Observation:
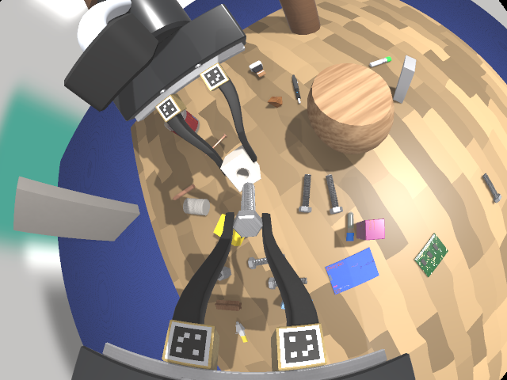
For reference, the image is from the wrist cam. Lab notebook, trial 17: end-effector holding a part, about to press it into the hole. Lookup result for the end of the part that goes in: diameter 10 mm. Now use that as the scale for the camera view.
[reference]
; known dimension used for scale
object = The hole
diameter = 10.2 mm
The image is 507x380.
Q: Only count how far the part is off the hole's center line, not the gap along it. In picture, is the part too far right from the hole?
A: Yes

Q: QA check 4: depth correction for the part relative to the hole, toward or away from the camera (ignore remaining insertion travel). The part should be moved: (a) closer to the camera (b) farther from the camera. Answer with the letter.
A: a

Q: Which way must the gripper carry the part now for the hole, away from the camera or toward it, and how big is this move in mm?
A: Toward the camera, 6.9 mm.
